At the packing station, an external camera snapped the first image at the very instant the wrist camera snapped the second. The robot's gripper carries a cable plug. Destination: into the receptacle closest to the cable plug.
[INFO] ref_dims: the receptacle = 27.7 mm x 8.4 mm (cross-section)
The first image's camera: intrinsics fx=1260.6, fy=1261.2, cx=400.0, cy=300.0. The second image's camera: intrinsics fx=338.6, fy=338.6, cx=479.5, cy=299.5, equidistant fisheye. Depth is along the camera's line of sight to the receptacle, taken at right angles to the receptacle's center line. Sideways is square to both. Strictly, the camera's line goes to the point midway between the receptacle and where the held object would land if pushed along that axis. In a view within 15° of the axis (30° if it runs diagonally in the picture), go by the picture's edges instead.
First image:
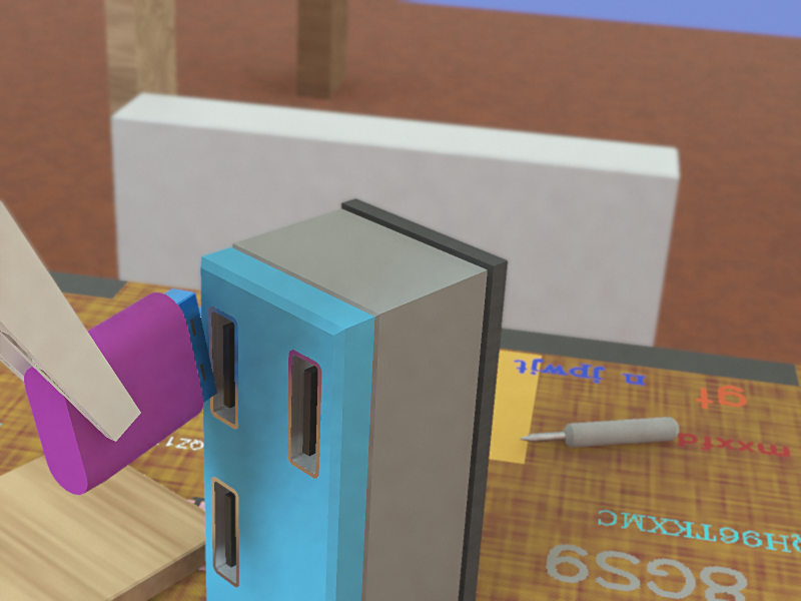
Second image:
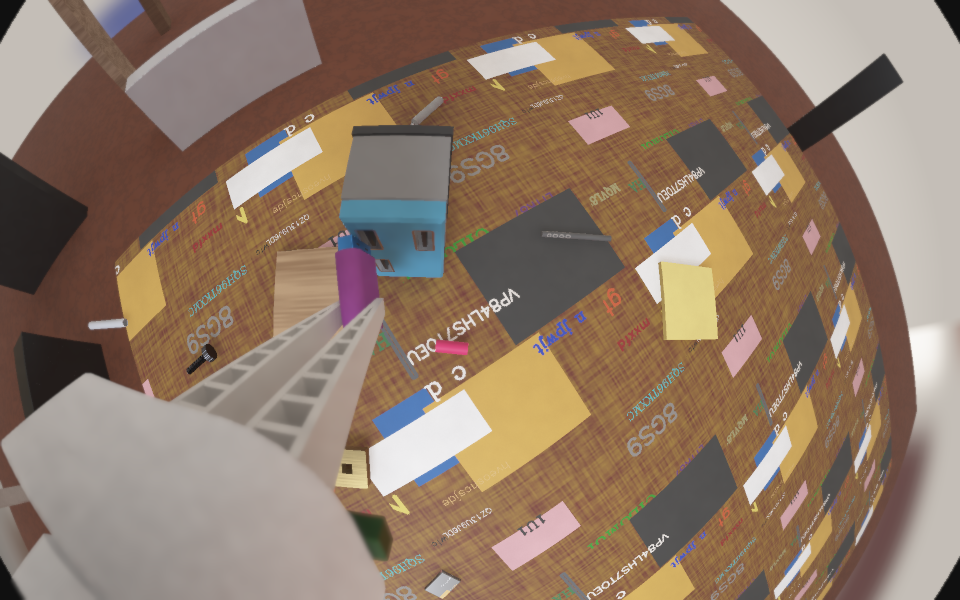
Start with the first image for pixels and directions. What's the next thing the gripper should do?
Swing the cable plug's back end 10° toward the top of the picture and 5° away from the viewer, pivoting on its leading end. Turn it 8° clockwise, as seen from its back end. Shift the cable plug 0.85 cm toward the bottom of the picture and 0.19 cm toward the viewer. Then slide it straight in.
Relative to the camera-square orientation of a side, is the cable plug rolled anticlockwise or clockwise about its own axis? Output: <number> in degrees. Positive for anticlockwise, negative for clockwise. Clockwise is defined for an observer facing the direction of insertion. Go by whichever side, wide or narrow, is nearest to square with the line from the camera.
-32
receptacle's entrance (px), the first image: [223, 368]
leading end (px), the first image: [195, 341]
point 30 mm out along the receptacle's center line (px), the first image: [117, 411]
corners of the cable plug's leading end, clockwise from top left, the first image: [172, 287], [196, 292], [218, 393], [194, 387]
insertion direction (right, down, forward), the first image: [0.69, -0.28, 0.66]
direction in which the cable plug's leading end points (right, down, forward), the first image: [0.56, -0.42, 0.72]
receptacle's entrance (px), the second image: [369, 240]
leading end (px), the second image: [354, 242]
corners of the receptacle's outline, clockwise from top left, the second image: [356, 230], [372, 230], [382, 249], [367, 248]
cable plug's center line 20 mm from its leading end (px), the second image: [358, 281]
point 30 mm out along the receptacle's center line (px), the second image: [364, 297]
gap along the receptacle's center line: 0.33 cm
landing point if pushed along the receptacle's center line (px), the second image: [355, 236]
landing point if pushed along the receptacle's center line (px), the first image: [206, 337]
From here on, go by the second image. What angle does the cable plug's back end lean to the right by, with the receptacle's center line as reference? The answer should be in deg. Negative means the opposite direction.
11
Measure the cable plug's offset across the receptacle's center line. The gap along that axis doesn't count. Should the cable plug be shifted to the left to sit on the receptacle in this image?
No
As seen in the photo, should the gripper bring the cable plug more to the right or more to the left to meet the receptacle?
It should bring it more to the right.
